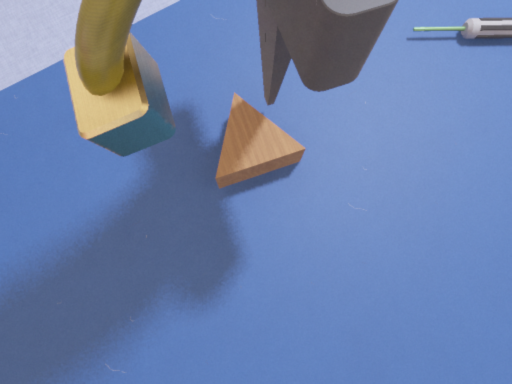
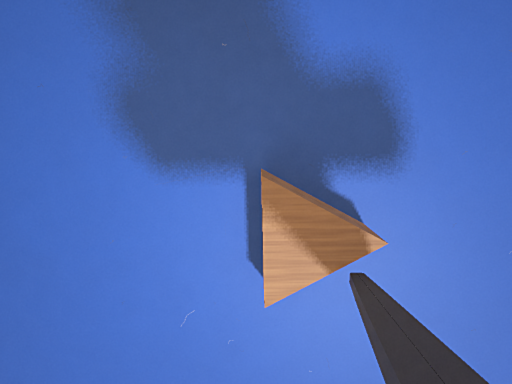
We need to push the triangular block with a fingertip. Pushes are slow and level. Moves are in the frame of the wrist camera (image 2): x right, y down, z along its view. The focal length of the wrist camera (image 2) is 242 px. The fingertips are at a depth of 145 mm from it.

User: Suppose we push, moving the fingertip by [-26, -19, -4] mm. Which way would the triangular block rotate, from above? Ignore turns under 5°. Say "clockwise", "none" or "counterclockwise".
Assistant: none

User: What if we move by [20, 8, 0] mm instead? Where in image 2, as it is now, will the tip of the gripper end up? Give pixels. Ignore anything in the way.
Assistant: [388, 290]
